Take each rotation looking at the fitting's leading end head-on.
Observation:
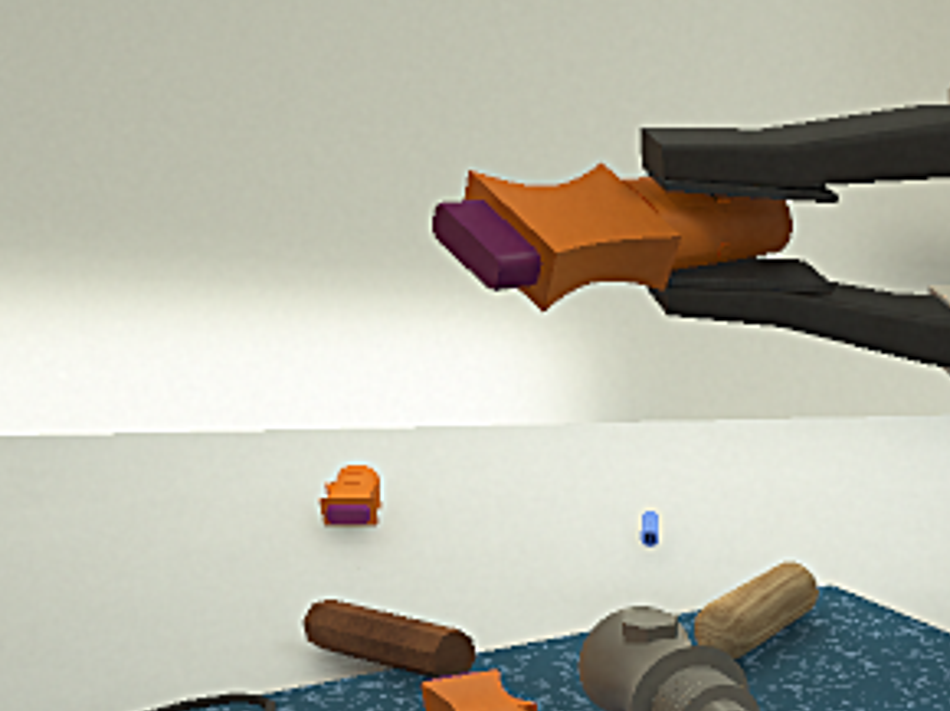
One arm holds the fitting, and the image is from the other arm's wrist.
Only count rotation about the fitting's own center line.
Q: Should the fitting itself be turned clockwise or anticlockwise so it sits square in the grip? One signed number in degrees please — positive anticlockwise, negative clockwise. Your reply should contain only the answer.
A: 24
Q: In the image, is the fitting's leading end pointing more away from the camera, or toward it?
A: Toward
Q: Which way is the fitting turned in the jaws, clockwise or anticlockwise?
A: Clockwise
